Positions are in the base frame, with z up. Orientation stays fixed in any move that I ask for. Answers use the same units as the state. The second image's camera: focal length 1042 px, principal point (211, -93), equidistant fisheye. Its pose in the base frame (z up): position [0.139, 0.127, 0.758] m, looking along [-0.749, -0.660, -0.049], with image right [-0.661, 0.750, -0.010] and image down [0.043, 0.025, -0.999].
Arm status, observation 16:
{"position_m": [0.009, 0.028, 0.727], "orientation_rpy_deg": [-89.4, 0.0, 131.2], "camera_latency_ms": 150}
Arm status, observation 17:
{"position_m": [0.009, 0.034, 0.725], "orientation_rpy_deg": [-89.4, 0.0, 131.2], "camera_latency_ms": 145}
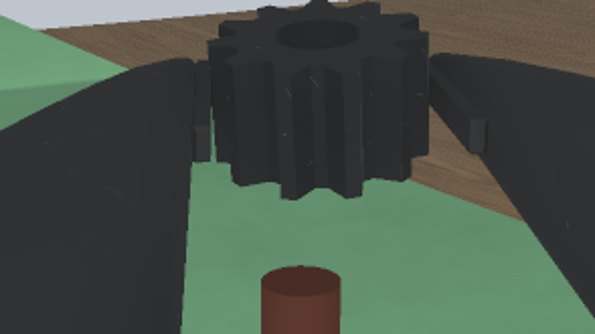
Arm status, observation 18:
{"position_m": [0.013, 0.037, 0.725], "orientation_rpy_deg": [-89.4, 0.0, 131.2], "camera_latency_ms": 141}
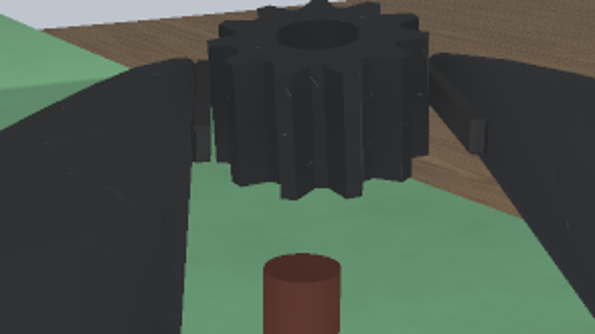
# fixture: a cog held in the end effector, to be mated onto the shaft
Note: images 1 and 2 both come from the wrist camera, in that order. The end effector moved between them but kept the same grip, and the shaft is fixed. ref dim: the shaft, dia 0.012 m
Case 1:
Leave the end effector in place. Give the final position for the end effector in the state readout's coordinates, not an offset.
[0.013, 0.037, 0.725]
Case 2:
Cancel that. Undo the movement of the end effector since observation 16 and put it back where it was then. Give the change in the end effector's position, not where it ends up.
[-0.004, -0.009, 0.002]
